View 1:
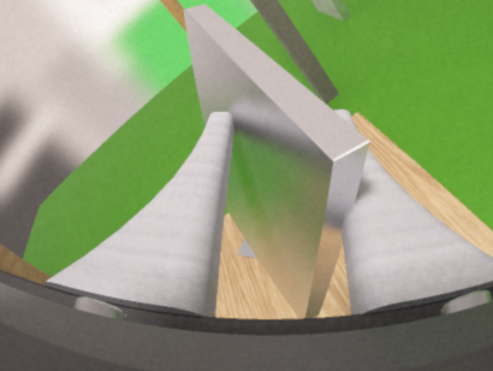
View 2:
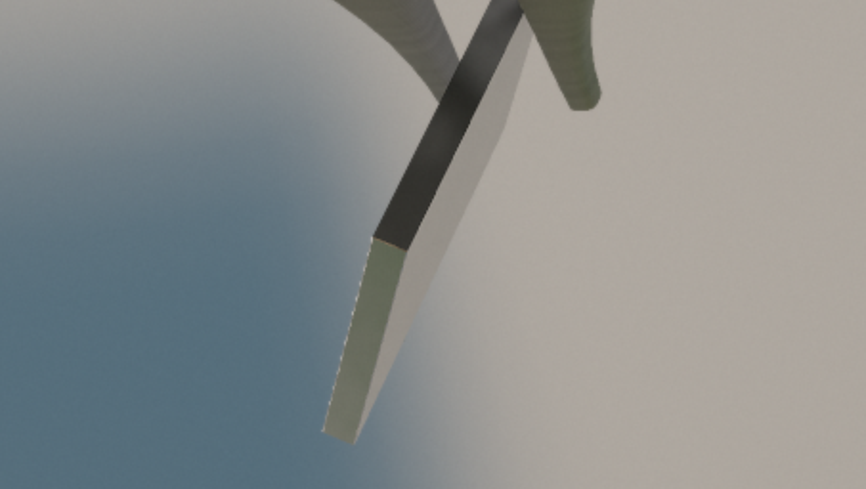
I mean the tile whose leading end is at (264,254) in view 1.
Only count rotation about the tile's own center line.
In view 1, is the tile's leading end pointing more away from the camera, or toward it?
away
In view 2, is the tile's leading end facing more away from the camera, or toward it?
toward
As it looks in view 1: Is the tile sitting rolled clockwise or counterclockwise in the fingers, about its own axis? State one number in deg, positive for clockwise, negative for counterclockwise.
-31.1
